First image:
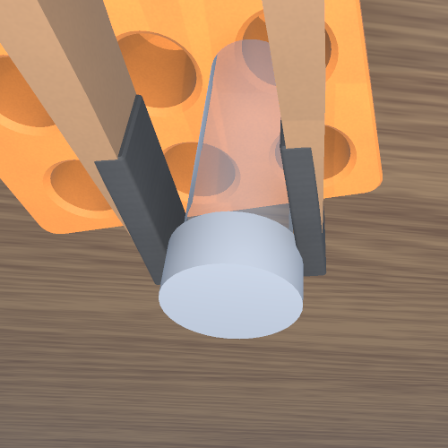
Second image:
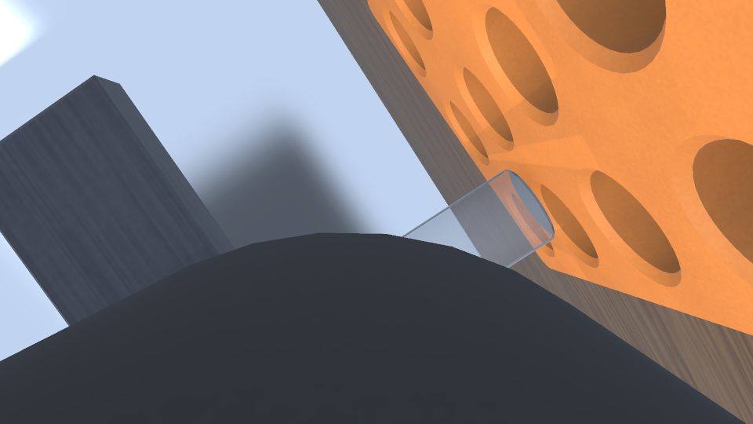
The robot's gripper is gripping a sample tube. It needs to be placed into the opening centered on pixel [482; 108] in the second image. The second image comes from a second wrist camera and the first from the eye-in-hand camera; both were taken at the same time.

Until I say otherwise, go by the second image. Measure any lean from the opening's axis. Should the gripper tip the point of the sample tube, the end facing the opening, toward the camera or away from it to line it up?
Away from it

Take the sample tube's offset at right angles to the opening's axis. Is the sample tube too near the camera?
No

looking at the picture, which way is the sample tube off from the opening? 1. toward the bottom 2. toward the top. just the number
1

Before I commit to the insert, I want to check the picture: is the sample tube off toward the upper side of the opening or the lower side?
It's off toward the lower side in the picture.

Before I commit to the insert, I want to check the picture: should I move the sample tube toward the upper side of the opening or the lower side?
Move it toward the upper side in the picture.
